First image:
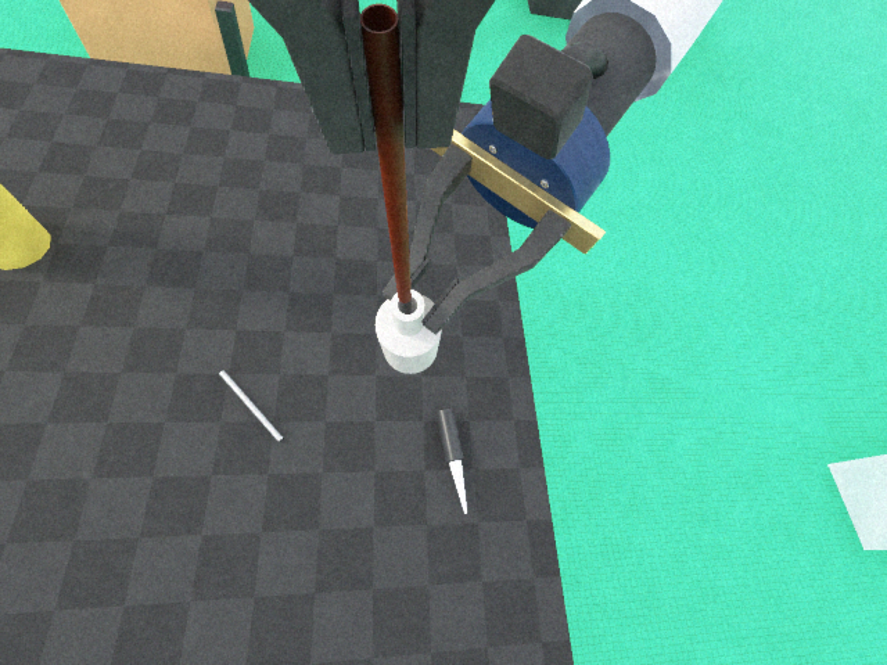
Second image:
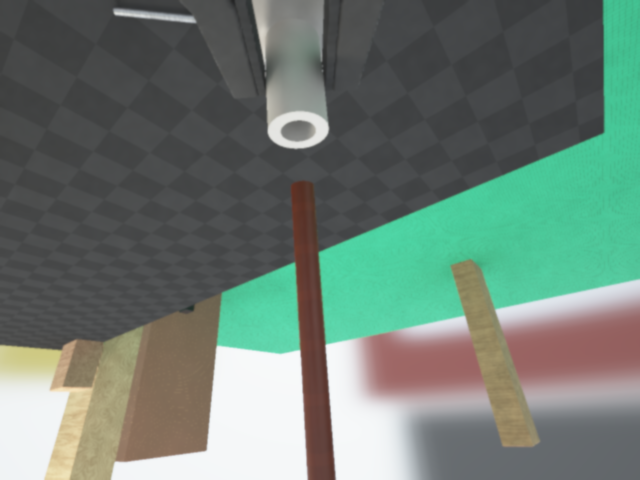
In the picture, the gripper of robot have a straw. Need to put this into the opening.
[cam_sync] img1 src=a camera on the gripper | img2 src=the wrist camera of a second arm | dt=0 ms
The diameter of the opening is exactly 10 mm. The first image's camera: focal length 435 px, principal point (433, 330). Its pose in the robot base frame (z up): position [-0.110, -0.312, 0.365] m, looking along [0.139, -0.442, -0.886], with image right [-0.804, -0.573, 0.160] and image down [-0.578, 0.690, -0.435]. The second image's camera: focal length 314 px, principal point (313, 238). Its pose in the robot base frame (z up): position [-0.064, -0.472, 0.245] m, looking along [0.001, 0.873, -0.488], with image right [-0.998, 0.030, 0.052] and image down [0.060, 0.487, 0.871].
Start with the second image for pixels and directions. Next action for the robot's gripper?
Move the straw 2 mm toward the viewer. Then push it straight in.
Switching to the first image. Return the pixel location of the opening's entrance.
(407, 305)
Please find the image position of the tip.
(404, 297)
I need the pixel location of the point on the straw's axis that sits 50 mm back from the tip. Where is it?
(400, 250)
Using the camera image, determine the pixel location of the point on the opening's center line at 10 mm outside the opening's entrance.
(407, 298)
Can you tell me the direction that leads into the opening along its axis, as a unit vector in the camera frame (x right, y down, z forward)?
[-0.04, 0.26, 0.97]
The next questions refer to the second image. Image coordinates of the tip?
(302, 185)
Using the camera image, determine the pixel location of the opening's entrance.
(298, 131)
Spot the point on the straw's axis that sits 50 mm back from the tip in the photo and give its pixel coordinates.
(315, 386)
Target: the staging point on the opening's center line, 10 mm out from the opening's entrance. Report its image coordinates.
(300, 163)
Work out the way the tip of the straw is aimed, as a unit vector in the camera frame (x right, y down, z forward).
[-0.07, -0.96, 0.27]
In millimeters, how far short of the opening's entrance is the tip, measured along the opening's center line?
16 mm
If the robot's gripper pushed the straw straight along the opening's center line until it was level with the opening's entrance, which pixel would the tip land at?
(298, 134)
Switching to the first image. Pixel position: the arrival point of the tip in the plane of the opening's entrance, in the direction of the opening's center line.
(405, 307)
